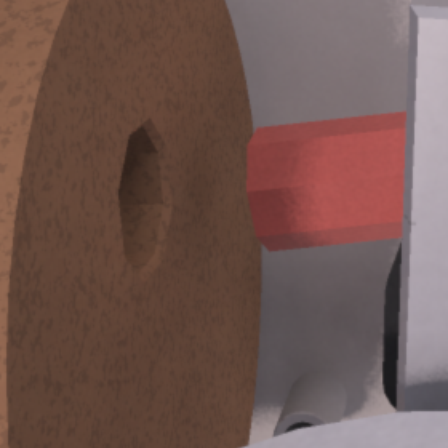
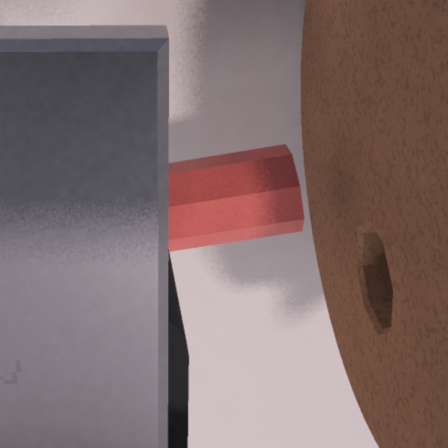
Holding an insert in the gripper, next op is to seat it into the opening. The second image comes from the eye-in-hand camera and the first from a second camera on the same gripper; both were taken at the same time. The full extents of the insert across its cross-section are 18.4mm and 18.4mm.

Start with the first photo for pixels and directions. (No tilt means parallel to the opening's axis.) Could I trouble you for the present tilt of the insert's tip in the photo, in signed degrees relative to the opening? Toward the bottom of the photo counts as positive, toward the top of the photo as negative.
+5°
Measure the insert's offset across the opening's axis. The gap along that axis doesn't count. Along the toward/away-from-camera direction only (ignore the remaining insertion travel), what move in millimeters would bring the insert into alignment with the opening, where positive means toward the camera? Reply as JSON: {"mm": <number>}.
{"mm": 26}
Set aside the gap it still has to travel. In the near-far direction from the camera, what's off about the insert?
It's too far from the camera.
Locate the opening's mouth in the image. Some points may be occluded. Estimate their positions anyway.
(147, 199)
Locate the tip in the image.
(263, 189)
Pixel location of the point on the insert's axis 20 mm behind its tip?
(387, 176)
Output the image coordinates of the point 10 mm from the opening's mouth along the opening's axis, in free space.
(220, 197)
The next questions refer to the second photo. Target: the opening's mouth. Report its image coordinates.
(373, 276)
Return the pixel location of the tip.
(293, 187)
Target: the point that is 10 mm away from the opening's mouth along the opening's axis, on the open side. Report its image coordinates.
(320, 280)
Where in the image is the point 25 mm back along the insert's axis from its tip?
(184, 204)
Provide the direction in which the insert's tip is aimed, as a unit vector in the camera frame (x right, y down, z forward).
[0.98, -0.17, -0.07]
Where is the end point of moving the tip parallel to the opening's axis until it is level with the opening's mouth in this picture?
(337, 183)
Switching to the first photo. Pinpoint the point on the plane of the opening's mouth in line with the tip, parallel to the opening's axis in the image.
(201, 190)
